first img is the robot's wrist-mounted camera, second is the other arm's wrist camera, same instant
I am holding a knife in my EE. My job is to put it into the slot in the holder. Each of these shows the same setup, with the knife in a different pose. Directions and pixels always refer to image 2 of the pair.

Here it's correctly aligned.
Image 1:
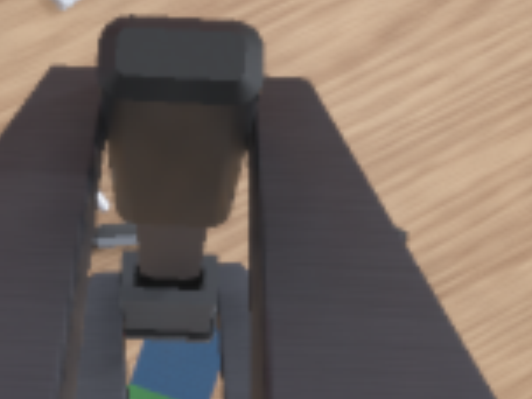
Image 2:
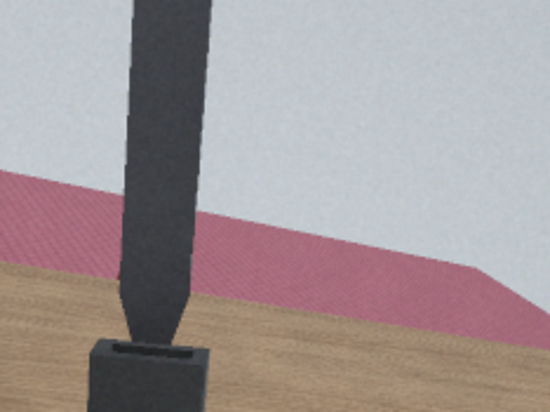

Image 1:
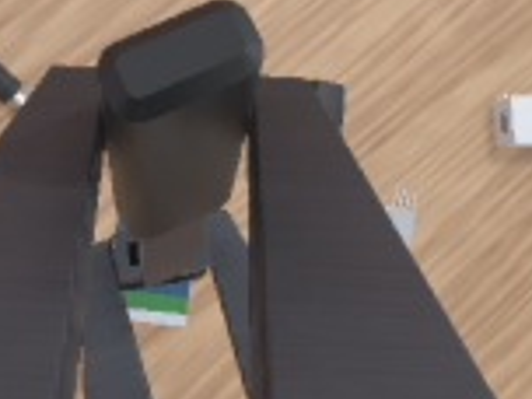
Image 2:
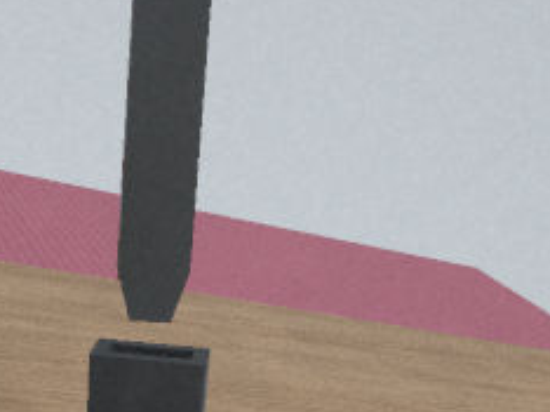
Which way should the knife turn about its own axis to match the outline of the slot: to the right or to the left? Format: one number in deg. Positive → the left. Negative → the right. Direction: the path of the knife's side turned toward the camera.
15
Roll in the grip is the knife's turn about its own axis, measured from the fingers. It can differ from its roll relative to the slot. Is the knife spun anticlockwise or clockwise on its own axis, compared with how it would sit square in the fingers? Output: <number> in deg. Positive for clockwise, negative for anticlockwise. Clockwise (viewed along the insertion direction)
-28
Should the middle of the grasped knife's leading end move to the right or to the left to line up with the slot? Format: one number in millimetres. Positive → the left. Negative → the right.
-0.5
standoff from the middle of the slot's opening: 6.5 mm

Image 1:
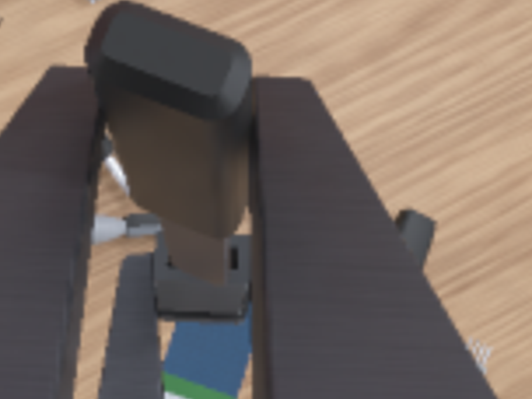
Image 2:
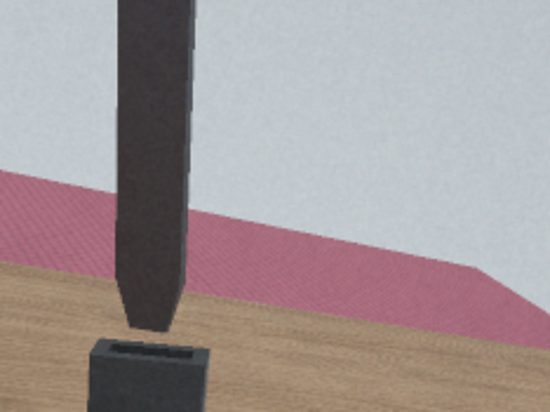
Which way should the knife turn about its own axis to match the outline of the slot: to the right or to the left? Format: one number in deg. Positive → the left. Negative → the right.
-20
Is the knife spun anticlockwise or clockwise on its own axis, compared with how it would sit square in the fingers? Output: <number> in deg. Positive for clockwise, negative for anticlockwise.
20
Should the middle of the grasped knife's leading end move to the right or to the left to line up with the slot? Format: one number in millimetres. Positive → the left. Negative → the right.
-0.6
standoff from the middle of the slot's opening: 4.9 mm
